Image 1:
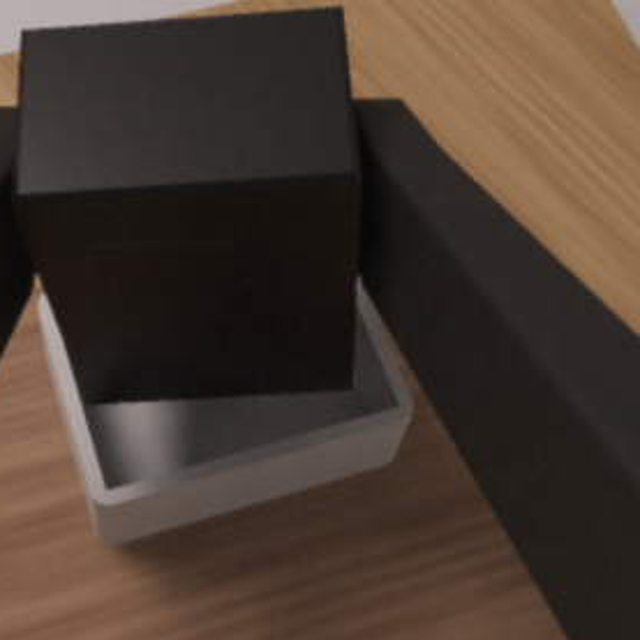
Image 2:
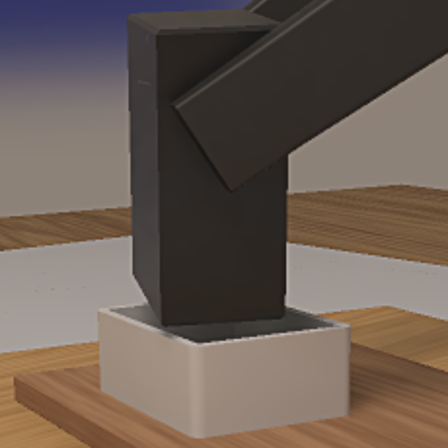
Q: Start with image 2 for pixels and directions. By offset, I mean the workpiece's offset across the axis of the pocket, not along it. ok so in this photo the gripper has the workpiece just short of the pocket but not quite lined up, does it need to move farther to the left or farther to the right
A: farther to the right

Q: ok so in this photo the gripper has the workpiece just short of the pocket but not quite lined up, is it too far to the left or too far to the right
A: too far to the left

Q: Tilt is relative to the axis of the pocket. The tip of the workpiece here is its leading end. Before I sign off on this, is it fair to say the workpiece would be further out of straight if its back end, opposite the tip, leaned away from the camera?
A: No

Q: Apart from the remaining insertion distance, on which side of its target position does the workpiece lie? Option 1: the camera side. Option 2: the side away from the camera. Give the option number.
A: 1
